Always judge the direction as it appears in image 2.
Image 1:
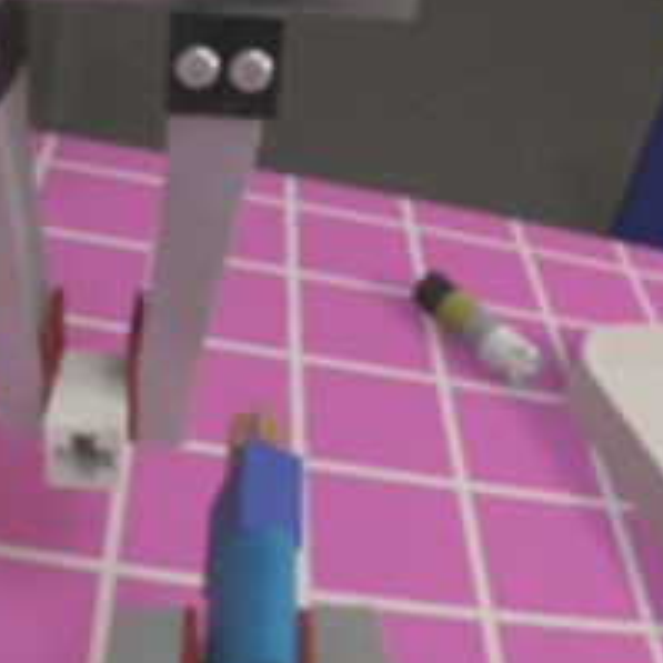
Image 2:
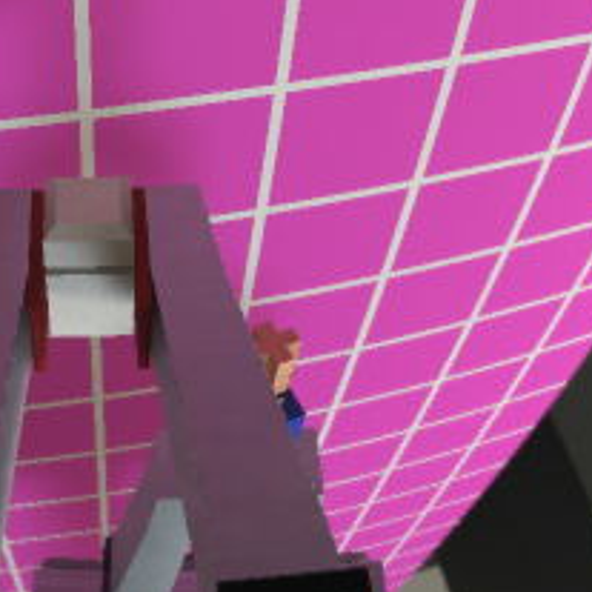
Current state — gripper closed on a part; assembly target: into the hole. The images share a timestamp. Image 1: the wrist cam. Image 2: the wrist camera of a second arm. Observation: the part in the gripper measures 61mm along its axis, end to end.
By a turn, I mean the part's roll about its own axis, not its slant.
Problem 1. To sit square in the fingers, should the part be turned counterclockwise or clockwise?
clockwise
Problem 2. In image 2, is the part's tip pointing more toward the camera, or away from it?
toward
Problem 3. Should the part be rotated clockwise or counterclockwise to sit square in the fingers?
clockwise
